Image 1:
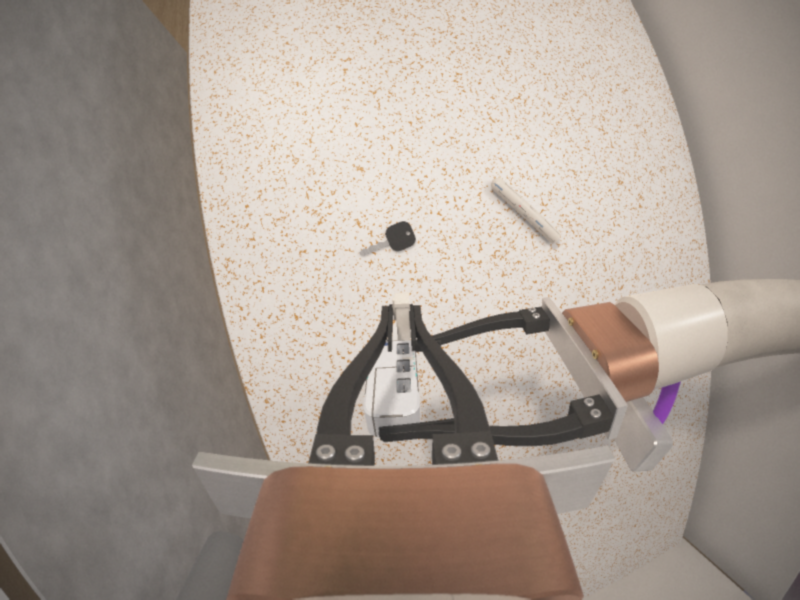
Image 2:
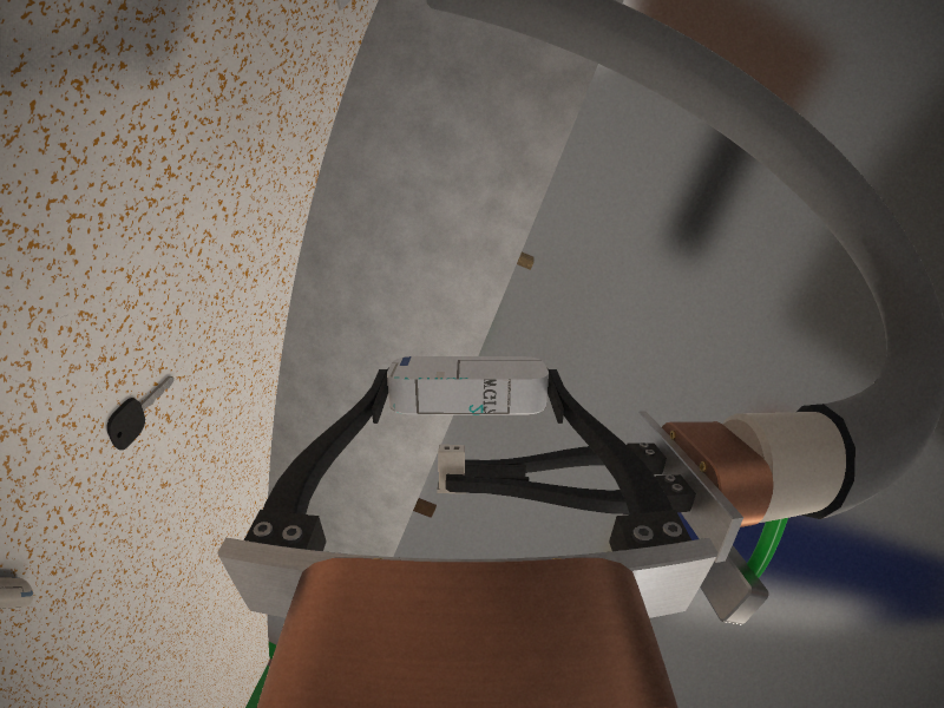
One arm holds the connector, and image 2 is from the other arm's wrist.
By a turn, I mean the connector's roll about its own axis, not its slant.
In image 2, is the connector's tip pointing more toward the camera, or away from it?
Toward

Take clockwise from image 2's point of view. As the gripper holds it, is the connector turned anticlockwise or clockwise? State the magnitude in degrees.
0°

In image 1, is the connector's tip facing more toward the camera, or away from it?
Away

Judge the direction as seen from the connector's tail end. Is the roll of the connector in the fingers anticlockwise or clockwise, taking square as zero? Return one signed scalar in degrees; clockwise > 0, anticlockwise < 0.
0

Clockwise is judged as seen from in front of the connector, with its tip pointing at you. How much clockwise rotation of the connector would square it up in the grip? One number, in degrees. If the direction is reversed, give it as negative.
0
